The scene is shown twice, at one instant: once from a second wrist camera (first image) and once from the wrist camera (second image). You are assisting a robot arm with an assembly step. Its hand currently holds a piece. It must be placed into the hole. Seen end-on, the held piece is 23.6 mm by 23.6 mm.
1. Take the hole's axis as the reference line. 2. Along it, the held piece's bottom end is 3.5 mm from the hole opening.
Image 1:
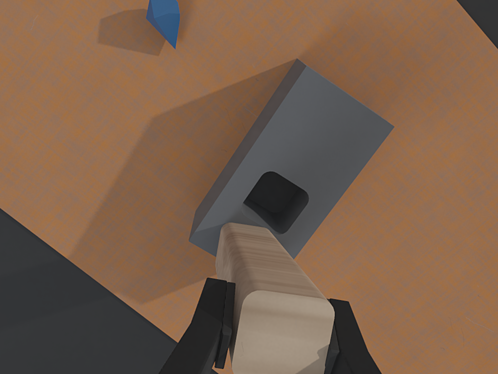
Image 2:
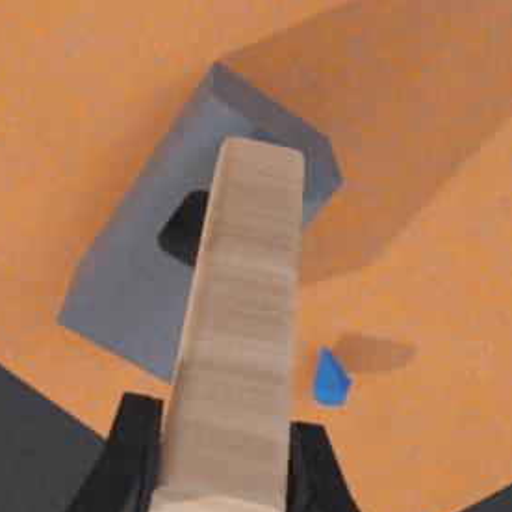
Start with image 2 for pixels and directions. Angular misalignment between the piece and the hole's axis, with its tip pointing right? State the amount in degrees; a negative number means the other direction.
6
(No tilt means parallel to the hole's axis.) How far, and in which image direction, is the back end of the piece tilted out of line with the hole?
6° to the left
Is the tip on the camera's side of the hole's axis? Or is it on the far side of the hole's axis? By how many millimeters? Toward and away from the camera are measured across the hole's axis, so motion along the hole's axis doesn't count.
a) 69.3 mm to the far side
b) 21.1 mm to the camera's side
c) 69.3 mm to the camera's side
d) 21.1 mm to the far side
b
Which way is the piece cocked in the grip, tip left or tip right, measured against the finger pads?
right
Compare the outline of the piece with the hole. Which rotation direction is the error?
Counterclockwise
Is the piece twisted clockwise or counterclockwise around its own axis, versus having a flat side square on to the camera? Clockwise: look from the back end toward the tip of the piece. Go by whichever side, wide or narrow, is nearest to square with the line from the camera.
clockwise
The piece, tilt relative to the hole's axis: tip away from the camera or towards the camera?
towards
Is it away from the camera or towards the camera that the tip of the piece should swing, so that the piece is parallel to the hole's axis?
away
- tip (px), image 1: [243, 250]
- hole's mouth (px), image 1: [275, 203]
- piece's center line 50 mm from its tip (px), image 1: [256, 280]
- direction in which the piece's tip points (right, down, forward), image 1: [-0.11, -0.09, 0.99]
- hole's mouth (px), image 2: [206, 235]
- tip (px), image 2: [256, 176]
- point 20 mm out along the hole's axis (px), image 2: [204, 268]
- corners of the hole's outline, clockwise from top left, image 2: [195, 183], [263, 226], [217, 282], [151, 243]
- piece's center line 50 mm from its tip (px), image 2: [239, 305]
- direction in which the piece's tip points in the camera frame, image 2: [0.15, -0.70, 0.70]
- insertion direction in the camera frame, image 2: [0.06, -0.51, 0.86]
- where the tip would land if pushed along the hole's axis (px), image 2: [256, 171]
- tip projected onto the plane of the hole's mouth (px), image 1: [243, 246]
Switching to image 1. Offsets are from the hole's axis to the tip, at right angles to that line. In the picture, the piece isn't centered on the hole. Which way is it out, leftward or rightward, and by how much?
Leftward, 15.9 mm
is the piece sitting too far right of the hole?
no
